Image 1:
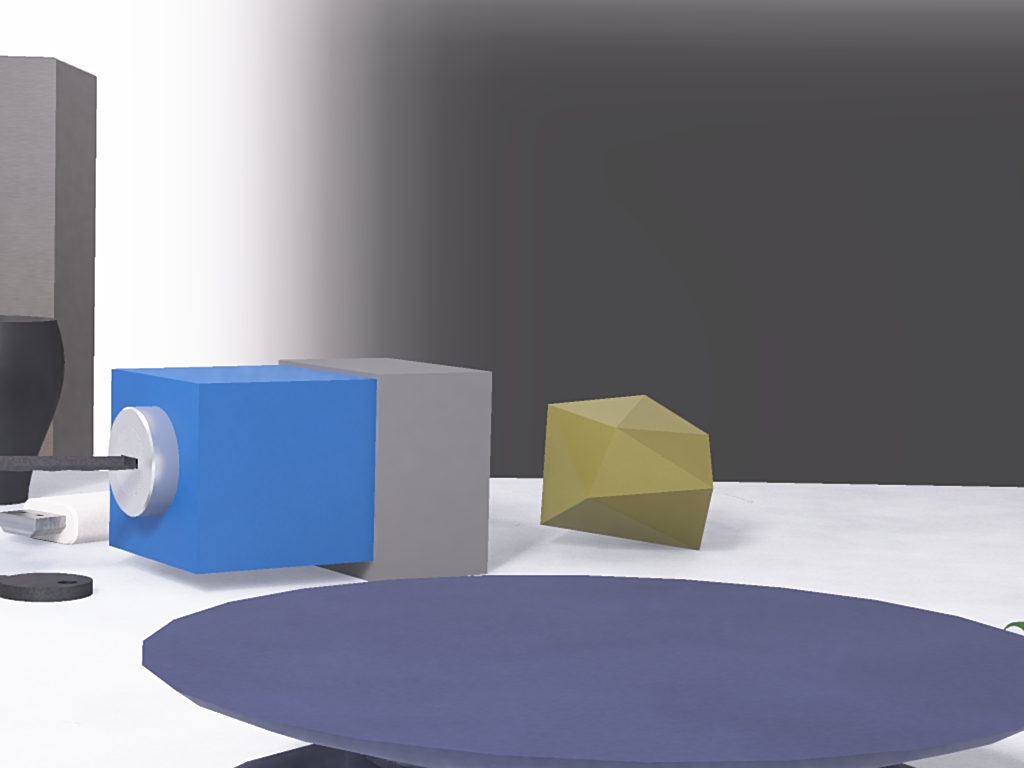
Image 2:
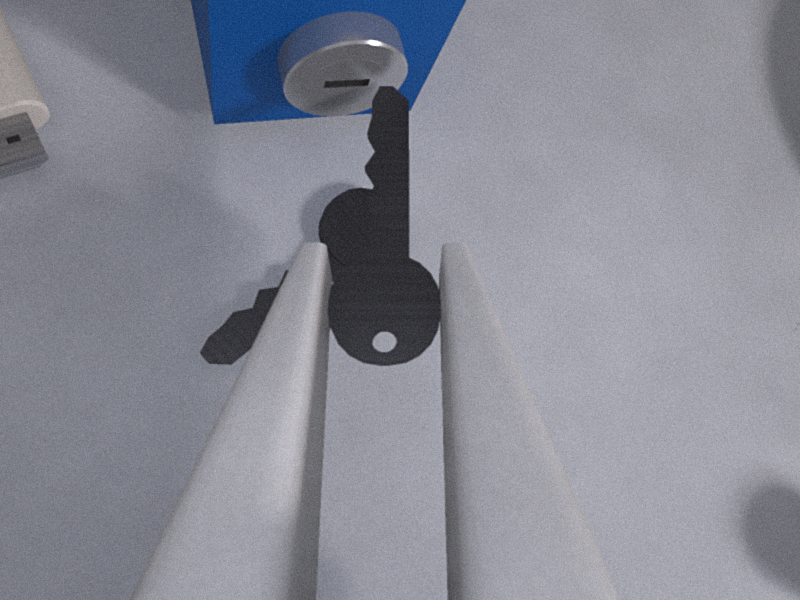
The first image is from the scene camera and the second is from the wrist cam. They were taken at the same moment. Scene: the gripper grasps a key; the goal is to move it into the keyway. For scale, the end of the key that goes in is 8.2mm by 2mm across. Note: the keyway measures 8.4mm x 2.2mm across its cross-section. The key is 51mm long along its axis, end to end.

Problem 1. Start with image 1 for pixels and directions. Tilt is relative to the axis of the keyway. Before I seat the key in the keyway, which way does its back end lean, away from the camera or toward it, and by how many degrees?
Away from the camera, by 14 degrees.
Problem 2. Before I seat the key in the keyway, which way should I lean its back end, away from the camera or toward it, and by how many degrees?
Toward the camera, by 14 degrees.
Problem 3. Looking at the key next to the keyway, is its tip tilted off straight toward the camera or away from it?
Its tip is tilted off toward the camera.
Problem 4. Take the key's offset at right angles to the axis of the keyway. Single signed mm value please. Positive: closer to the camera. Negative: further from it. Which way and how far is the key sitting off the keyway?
7
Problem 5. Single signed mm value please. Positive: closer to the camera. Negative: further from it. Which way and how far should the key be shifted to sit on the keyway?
-7
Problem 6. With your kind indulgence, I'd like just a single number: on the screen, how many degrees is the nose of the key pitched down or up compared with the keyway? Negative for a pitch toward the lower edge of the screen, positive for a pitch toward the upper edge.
-2°
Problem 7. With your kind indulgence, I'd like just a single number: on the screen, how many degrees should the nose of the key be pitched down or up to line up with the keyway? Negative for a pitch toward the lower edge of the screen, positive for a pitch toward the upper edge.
+2°
